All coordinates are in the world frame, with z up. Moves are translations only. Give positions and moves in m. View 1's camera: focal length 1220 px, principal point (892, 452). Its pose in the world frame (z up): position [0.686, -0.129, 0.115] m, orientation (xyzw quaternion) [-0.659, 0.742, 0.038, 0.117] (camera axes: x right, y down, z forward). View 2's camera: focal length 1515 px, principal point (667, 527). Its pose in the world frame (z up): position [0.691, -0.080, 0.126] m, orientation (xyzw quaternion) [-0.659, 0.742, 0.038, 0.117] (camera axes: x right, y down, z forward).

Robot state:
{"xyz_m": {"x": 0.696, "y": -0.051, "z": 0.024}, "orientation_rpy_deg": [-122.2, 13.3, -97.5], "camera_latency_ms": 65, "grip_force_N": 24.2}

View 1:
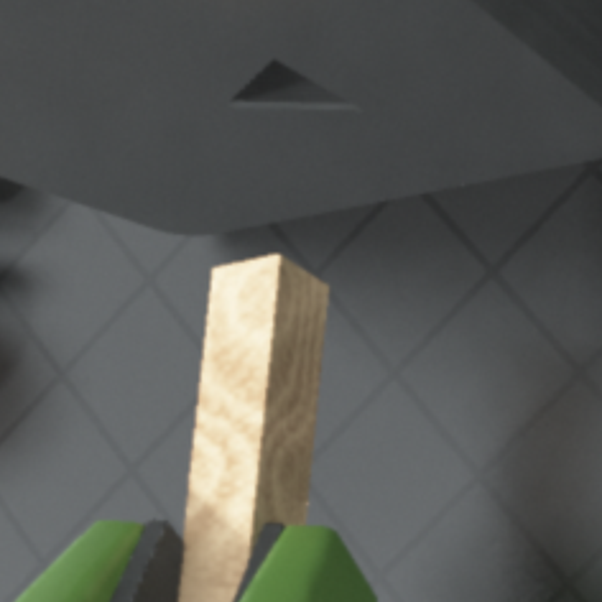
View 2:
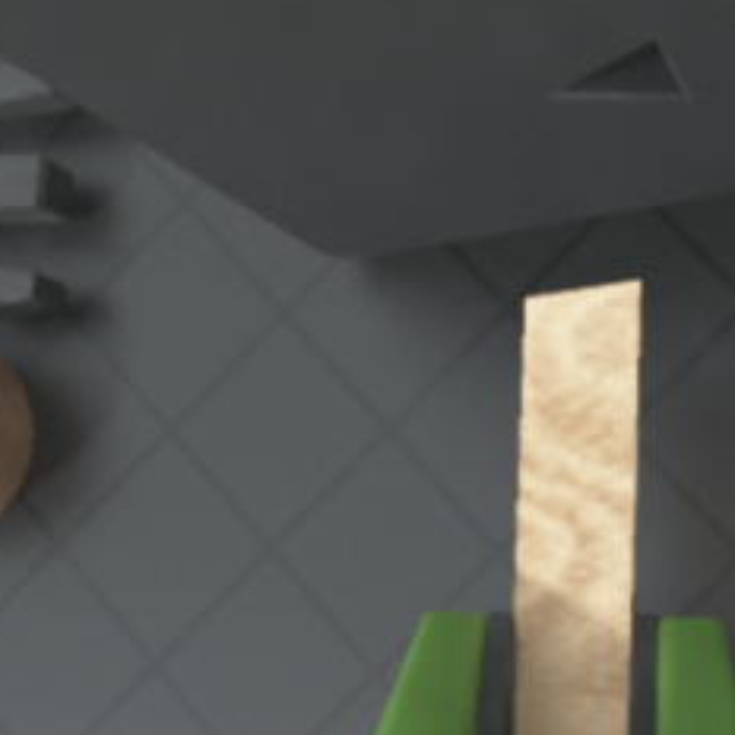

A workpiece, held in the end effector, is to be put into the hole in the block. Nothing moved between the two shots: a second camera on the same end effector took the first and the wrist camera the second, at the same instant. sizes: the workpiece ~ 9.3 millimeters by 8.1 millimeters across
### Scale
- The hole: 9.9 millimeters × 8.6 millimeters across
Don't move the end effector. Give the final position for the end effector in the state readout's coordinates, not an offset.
{"x": 0.696, "y": -0.051, "z": 0.024}
